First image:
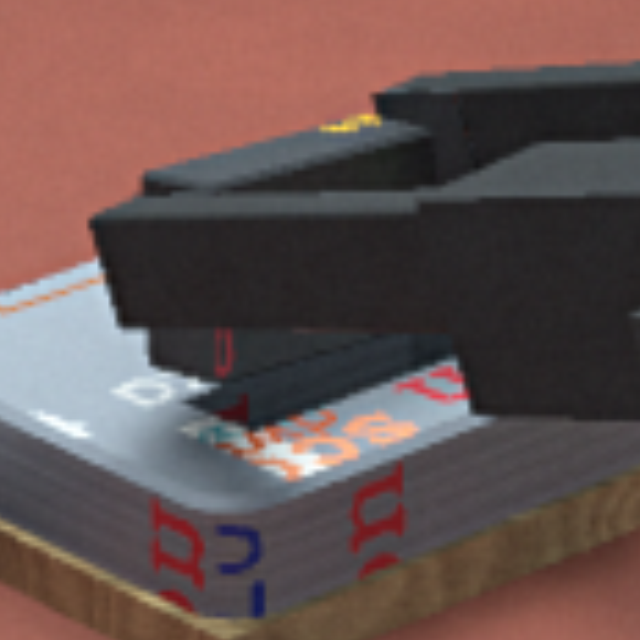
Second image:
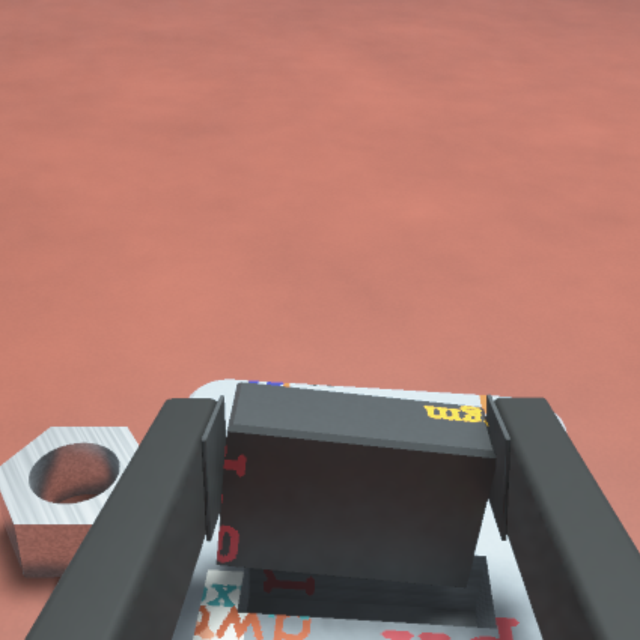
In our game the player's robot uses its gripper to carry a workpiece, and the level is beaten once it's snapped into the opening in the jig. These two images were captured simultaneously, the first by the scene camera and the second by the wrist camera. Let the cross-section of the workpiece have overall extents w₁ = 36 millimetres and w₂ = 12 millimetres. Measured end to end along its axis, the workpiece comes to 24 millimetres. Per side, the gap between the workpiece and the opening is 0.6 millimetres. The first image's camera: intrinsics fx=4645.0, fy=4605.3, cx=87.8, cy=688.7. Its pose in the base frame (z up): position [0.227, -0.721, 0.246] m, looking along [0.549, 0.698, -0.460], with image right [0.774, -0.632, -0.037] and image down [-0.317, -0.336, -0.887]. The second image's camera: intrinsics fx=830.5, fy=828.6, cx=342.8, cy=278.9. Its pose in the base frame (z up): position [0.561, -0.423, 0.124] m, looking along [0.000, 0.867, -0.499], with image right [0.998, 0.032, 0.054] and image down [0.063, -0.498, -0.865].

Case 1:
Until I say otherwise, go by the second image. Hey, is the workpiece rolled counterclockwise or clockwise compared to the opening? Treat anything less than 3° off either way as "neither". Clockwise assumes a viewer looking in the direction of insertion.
neither
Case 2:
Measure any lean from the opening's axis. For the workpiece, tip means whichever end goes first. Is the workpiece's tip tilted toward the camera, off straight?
Yes.
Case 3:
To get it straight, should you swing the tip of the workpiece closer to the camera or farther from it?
farther
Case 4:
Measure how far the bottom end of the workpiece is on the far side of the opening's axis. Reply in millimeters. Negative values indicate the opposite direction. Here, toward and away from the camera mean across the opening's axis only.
2
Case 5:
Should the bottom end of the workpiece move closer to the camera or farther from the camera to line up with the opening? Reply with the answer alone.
closer
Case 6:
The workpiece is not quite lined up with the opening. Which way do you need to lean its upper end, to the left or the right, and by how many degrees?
To the left, 4°
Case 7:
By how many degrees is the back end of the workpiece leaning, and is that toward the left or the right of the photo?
4°, toward the right.
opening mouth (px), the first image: (333, 373)
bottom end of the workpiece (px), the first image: (295, 346)
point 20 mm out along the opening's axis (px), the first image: (331, 218)
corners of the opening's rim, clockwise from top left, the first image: (179, 400), (410, 315), (485, 346), (252, 433)
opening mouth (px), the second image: (367, 582)
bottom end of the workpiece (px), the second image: (341, 550)
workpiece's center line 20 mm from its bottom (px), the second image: (359, 440)
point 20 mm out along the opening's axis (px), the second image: (377, 484)
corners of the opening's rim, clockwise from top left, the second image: (248, 541), (486, 556), (497, 628), (236, 612)
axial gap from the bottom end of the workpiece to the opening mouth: 4 mm
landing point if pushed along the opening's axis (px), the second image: (340, 569)
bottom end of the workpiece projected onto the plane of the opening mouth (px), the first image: (295, 377)
